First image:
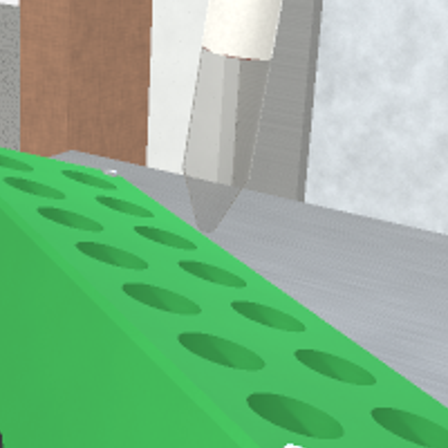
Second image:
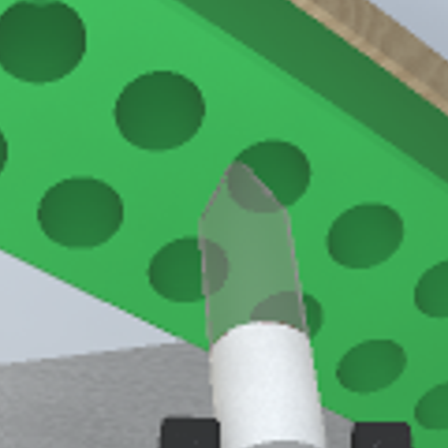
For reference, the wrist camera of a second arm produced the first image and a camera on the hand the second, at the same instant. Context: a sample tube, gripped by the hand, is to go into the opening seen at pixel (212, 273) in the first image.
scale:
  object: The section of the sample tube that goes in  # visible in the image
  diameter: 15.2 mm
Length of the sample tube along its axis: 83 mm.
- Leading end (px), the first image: (205, 229)
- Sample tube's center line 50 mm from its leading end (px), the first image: (244, 9)
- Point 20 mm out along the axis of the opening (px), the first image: (240, 188)
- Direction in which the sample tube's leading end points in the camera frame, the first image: [-0.16, 0.91, 0.39]
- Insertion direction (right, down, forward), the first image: [-0.30, 0.92, 0.24]
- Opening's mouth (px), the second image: (269, 177)
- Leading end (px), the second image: (237, 170)
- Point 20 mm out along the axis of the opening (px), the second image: (290, 237)
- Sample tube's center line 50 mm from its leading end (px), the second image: (266, 402)
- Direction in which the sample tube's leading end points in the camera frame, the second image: [-0.10, -0.76, 0.65]
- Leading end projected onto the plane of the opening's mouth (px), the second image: (230, 149)
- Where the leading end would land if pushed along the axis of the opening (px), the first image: (196, 259)

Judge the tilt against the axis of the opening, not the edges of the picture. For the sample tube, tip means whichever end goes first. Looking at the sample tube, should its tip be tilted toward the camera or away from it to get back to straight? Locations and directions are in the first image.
toward

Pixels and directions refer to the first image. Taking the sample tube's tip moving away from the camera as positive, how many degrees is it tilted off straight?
9°

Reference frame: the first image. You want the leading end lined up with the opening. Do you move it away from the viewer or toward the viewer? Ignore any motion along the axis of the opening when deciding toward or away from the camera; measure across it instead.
Toward

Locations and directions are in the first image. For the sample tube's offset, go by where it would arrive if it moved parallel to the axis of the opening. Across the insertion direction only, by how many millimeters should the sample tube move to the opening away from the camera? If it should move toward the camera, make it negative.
-8.8 mm

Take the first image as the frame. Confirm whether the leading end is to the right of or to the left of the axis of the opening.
Left

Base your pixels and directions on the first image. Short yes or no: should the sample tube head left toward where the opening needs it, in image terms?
No

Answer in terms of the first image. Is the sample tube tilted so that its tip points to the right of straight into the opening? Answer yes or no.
yes

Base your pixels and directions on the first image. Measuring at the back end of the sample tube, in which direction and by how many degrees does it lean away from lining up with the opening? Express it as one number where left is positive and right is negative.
+8°

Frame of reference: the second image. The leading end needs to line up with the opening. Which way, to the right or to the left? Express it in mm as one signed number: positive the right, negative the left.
+5.1

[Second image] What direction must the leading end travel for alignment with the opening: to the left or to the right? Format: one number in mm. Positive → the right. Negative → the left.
+5.1
